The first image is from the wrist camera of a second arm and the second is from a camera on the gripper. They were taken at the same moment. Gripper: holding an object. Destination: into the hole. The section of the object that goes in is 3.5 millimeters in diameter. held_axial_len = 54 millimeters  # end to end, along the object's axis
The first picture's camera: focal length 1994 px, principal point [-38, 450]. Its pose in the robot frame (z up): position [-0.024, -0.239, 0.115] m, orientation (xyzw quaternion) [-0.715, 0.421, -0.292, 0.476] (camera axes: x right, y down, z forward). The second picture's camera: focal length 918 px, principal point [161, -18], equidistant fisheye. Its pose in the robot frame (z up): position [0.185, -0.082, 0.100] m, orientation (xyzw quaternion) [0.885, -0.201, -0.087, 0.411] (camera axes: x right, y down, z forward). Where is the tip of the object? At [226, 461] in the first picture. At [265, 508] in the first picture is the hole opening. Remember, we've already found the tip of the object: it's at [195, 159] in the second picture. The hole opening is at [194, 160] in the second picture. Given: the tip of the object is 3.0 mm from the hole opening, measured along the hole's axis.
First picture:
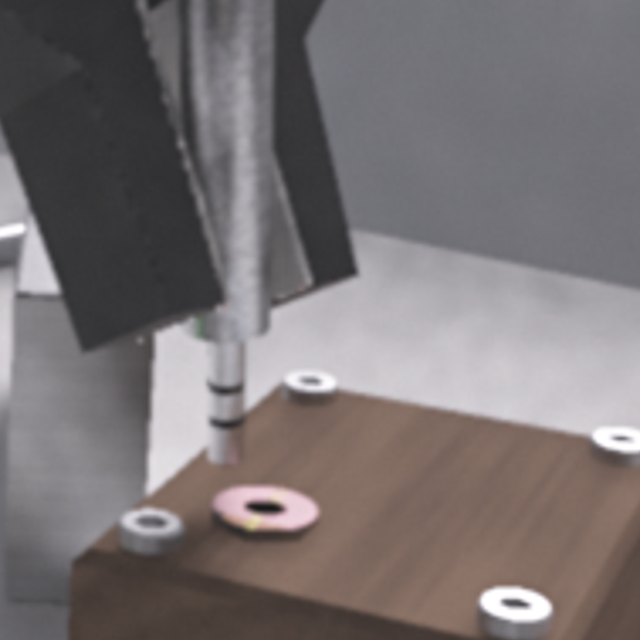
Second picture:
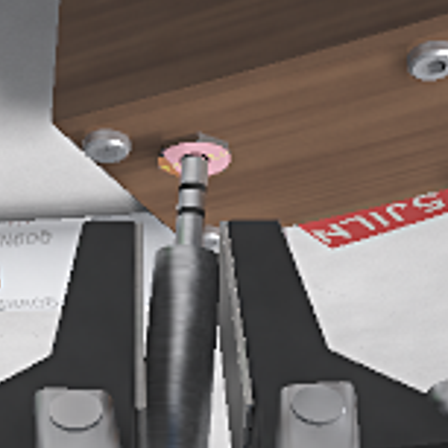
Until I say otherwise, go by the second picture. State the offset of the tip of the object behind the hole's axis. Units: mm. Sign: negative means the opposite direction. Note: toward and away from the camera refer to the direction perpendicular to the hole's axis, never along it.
-5.5

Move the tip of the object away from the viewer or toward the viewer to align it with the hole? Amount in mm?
5.5 mm away

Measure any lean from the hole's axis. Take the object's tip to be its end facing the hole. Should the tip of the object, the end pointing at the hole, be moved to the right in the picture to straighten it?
No

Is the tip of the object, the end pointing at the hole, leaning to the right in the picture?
Yes

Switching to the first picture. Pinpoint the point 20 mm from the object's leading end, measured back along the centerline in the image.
[225, 266]

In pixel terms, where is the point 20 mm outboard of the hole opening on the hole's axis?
[281, 307]

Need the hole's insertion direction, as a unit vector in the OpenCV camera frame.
[-0.02, 0.93, 0.38]

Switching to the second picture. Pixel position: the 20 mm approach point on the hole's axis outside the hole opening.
[198, 296]

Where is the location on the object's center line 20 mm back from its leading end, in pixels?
[184, 303]

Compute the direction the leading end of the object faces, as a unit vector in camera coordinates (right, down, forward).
[0.08, -0.76, 0.64]

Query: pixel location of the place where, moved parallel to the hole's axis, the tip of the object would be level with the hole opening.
[194, 139]

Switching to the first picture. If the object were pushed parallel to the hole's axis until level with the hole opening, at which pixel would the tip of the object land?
[224, 489]
